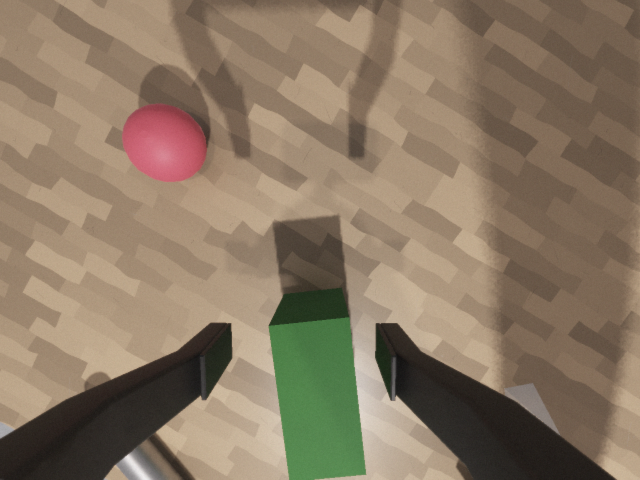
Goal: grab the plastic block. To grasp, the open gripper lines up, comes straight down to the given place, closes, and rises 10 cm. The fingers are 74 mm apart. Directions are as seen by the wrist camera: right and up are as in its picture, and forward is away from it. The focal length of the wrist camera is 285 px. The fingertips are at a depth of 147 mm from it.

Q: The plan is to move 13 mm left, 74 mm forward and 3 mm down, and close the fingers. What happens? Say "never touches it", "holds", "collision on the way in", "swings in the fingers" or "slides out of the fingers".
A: collision on the way in

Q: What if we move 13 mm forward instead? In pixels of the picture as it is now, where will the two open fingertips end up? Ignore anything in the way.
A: (239, 332) and (370, 332)

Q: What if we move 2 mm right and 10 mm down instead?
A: (236, 359) and (379, 360)

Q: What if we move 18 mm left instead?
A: (197, 340) and (340, 340)

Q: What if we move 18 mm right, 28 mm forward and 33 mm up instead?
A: (274, 270) and (395, 270)
